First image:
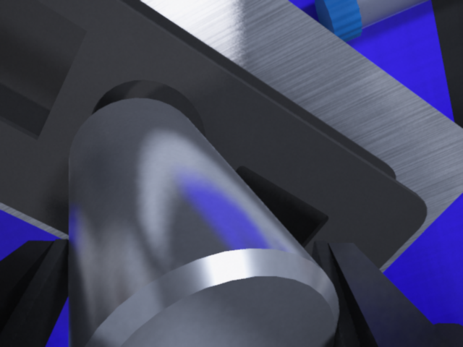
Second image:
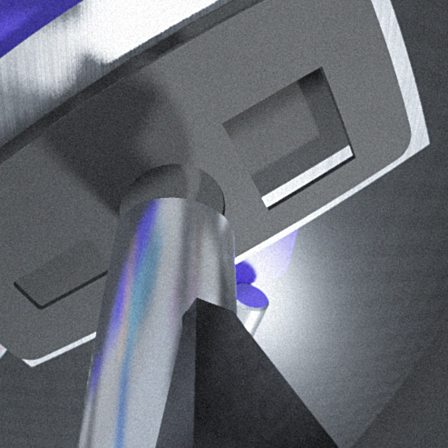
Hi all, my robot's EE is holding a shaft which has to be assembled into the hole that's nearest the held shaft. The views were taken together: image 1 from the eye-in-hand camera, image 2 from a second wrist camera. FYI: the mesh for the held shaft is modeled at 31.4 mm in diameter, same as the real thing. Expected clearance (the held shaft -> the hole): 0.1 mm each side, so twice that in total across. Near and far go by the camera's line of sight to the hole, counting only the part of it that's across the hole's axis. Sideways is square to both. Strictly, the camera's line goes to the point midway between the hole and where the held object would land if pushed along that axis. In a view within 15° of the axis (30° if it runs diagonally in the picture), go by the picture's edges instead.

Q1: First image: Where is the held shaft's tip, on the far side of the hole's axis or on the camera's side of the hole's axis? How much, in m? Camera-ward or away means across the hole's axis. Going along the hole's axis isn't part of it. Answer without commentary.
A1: Far side, 0.0010 m
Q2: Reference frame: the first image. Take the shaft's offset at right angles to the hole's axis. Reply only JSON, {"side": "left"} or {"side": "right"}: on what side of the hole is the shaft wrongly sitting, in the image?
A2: {"side": "right"}
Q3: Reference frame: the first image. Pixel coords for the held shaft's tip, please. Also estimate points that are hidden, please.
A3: (138, 159)
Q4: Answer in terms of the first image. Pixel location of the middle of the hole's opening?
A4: (147, 138)
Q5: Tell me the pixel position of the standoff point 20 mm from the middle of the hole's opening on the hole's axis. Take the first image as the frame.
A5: (130, 167)
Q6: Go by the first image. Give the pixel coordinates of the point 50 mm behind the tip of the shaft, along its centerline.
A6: (195, 303)
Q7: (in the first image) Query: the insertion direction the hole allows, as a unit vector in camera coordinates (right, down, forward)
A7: [-0.01, -0.41, 0.91]
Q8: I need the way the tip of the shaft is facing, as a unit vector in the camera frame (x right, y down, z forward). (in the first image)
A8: [-0.36, -0.42, 0.83]
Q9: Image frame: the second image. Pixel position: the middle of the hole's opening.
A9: (173, 213)
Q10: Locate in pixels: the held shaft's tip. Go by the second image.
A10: (175, 234)
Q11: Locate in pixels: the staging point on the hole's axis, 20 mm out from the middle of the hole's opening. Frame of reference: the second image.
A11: (183, 252)
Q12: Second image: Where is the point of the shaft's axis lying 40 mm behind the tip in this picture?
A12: (163, 377)
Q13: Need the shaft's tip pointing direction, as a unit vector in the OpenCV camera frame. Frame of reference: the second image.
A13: [0.05, -0.69, 0.73]
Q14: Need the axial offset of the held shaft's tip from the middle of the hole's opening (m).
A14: 0.0121 m
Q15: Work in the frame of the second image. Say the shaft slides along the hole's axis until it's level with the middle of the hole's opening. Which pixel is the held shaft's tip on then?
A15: (169, 211)
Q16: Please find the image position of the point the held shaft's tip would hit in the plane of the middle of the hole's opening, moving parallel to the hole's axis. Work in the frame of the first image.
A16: (148, 142)
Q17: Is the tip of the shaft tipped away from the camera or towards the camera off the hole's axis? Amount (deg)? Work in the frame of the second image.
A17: Towards, 15°
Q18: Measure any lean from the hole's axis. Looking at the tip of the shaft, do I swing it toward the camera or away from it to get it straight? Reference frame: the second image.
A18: Away
